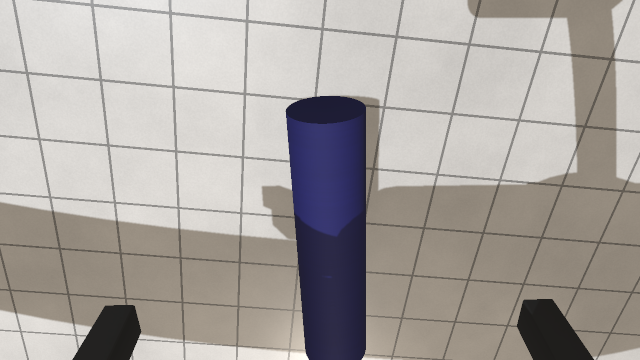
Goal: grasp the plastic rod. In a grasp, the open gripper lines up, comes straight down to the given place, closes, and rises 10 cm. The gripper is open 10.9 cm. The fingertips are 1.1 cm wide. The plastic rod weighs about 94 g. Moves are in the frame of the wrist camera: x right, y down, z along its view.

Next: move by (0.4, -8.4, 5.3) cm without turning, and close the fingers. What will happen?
The fingers miss it, and close on air.
